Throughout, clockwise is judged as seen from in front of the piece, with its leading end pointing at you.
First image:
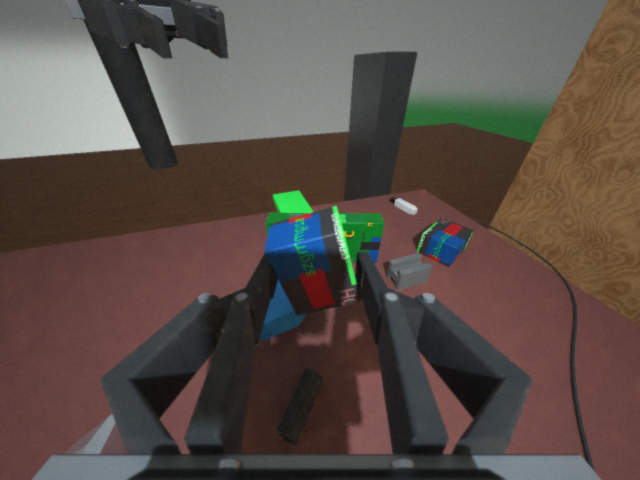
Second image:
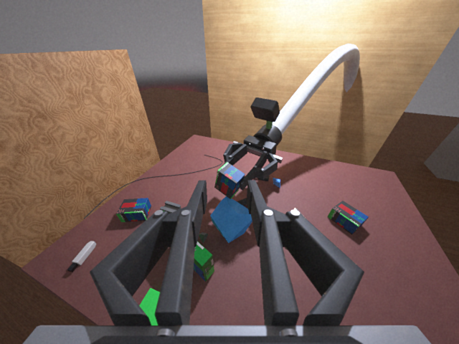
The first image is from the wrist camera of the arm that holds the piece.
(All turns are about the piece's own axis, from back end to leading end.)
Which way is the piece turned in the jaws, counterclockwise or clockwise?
Clockwise

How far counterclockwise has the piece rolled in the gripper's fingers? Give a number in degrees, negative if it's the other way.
-15
